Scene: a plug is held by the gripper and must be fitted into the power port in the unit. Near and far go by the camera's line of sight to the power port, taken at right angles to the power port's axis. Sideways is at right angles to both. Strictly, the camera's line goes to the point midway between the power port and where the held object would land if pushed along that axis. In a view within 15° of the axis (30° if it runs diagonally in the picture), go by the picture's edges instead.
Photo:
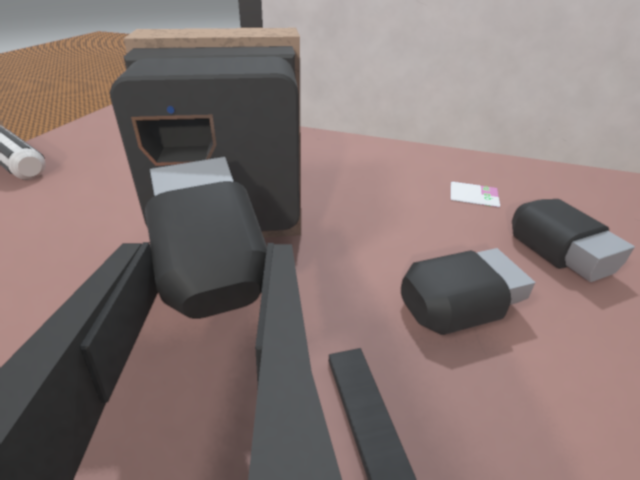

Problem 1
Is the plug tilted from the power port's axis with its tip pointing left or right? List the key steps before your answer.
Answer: Tip at [191, 179]
30 mm back along its center line: [211, 258]
If it were straight, that would be at [174, 239]
The difference has a component of 43.4 px right
At about 4.15 px/mm, that's 43.4 / 4.15 = 10.5 mm
Its rear end leans asin(10.5 / 30) = 20° that way, so its tip points left
Answer: left
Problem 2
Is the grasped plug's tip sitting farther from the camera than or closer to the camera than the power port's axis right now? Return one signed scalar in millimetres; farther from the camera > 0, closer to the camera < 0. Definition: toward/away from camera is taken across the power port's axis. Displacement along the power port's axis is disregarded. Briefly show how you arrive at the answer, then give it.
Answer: Tip at [191, 179], power port at [177, 141]
Gap along the axis ≈ 9.8 mm
Pushed straight in, it lands at [195, 164]
Its miss has a component of 15.5 px farther from the camera
Scale that way ≈ 2.87 px/mm
Offset = 15.5 / 2.87 = 5.4 mm
Answer: +5.4
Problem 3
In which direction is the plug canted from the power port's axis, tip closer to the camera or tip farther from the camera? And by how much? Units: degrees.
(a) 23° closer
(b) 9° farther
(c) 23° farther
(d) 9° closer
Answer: d
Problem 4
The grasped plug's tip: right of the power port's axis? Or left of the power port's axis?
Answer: right
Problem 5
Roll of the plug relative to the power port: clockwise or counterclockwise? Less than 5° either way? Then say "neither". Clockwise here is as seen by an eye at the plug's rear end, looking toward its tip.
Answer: neither
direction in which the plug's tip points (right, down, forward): [-0.34, -0.75, 0.57]
